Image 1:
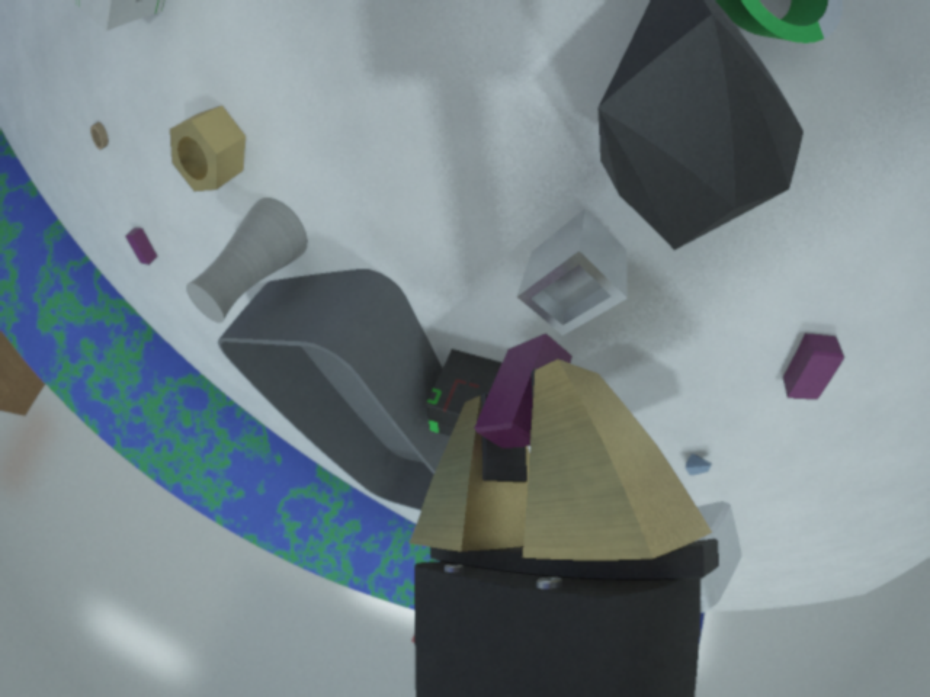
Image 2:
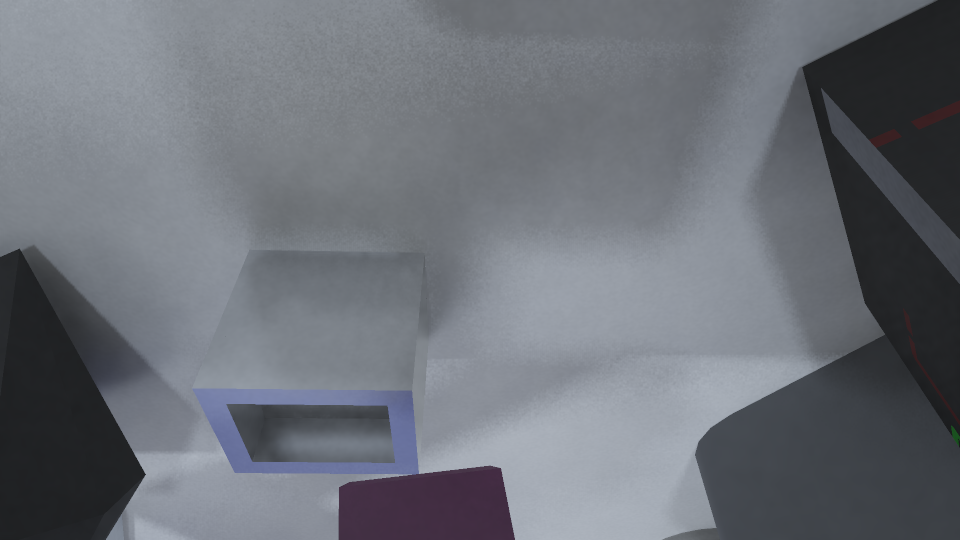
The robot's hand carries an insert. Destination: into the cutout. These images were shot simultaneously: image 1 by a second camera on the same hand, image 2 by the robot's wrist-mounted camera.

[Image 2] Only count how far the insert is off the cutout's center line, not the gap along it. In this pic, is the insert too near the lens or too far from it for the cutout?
Too near

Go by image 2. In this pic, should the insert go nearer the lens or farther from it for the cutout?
Farther

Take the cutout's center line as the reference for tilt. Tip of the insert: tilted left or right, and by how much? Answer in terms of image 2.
Left by 8.3°

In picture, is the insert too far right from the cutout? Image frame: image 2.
Yes
